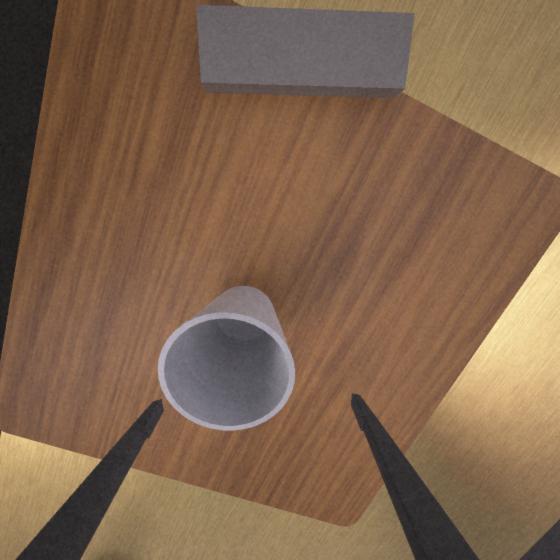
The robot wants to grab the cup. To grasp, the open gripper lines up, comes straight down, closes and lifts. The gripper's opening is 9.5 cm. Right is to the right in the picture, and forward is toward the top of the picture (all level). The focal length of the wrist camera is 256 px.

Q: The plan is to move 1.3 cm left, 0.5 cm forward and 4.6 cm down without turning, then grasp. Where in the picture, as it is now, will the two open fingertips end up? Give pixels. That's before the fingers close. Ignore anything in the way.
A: (170, 348) and (312, 344)

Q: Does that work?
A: Yes.

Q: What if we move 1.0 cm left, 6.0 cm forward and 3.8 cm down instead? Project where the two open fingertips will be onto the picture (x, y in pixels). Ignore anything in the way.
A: (160, 270) and (322, 267)

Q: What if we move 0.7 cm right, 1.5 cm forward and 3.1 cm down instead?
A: (192, 346) and (349, 341)

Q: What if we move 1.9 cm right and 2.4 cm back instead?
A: (204, 441) and (383, 435)

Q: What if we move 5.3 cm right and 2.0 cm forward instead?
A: (269, 369) and (461, 363)
